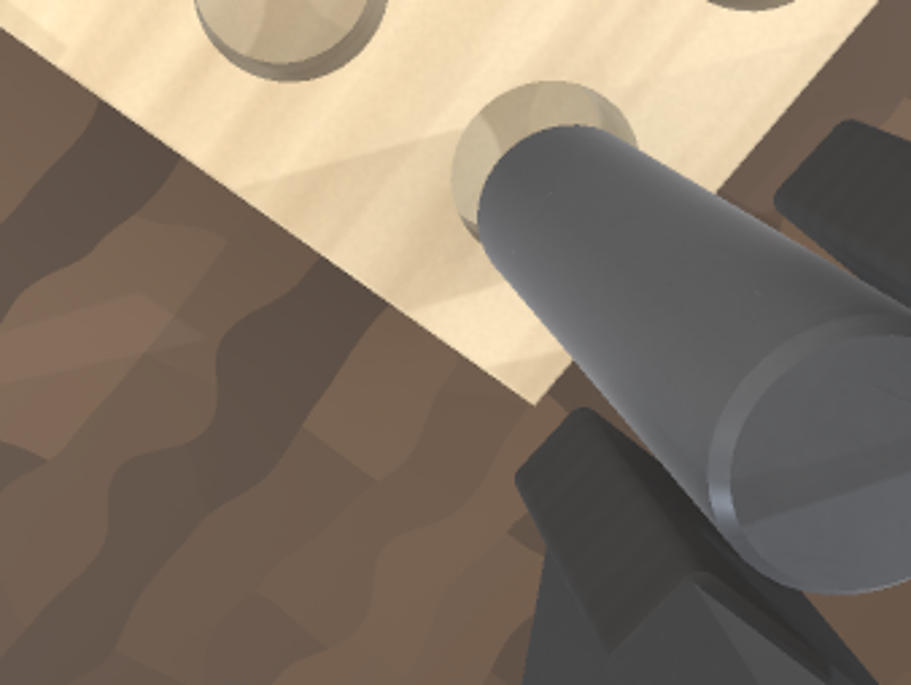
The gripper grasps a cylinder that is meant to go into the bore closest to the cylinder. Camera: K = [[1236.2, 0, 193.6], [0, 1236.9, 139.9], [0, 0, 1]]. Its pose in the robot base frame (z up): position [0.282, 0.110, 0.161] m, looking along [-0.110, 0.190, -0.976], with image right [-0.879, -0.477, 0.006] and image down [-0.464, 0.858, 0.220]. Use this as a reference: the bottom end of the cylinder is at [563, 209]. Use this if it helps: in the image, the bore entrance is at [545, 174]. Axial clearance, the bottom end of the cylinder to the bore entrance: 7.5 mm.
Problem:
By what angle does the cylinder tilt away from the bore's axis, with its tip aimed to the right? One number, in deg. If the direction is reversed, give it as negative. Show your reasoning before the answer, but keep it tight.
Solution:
Tip at [563, 209]
50 mm back along its center line: [823, 428]
If it were straight, that would be at [801, 429]
The difference has a component of 22.4 px to the right
At about 15.97 px/mm, that's 22.4 / 15.97 = 1.4 mm
Its tail end leans asin(1.4 / 50) = 2° that way, so its tip points to the left
Answer: -2

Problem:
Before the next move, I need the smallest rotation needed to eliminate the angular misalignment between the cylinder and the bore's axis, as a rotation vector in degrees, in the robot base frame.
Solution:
[-1, 1, 0]

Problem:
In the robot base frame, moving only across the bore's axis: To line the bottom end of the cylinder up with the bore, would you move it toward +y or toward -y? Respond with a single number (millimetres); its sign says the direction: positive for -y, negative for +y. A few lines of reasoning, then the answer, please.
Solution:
Move to the right ≈ 0.2 mm, along [-0.88, -0.48, 0.00]
Move toward the bottom of the picture ≈ -1.8 mm, along [-0.48, 0.88, 0.00]
y: 0.2 × -0.48 + -1.8 × 0.88 = -1.7 mm
Answer: 1.7

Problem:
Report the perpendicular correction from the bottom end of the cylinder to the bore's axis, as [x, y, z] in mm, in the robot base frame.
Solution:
[0.7, -1.7, 0.0]
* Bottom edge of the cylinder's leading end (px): [558, 285]
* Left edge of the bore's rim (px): [450, 174]
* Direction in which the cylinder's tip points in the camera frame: [-0.03, -0.22, 0.98]
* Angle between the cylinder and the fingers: 2 degrees
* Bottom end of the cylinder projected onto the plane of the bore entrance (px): [542, 190]
